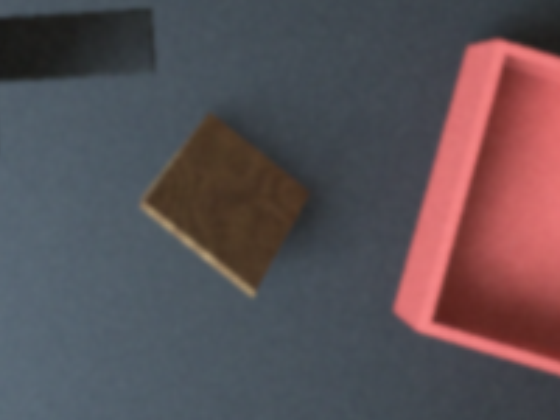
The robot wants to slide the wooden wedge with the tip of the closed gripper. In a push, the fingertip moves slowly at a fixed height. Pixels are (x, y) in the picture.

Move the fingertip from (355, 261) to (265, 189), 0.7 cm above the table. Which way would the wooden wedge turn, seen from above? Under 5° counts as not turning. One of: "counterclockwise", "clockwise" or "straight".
counterclockwise
